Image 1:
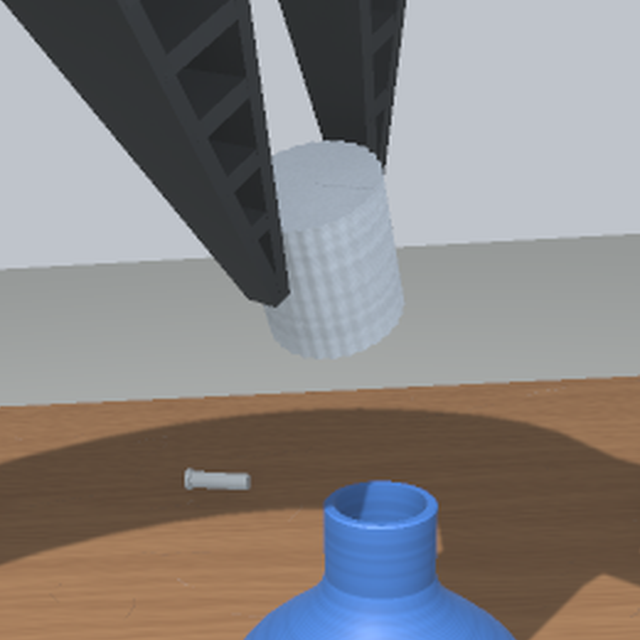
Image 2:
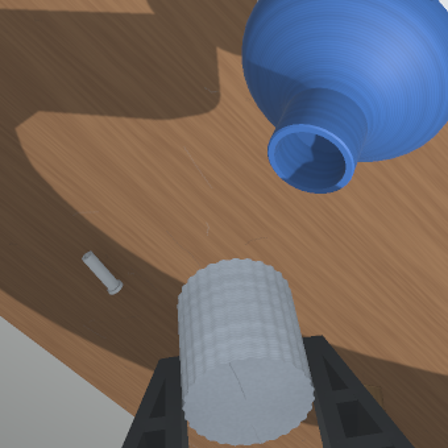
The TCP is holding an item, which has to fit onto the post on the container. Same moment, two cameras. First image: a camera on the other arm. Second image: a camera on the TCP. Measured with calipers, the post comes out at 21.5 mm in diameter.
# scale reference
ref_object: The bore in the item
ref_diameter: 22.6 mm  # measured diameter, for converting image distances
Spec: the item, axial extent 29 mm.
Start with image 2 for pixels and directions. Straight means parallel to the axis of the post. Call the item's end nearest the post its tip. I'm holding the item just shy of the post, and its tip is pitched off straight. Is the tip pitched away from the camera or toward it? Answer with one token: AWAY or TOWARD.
AWAY
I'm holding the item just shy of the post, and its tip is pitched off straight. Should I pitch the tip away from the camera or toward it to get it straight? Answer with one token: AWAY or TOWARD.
TOWARD
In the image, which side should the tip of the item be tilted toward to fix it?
Right
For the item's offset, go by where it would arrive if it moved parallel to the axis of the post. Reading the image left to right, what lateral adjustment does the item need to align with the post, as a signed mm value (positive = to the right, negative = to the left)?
+3 mm
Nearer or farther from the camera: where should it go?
nearer
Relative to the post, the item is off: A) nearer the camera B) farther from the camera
B
